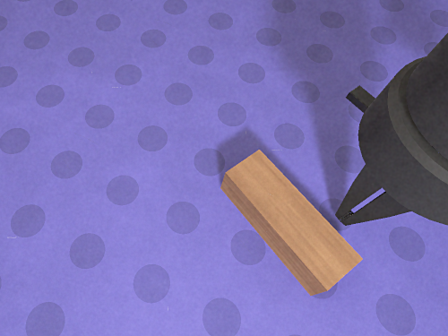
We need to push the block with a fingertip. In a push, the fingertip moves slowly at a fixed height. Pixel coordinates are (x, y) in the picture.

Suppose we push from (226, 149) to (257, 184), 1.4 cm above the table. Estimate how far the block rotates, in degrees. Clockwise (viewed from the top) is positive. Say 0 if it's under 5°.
0
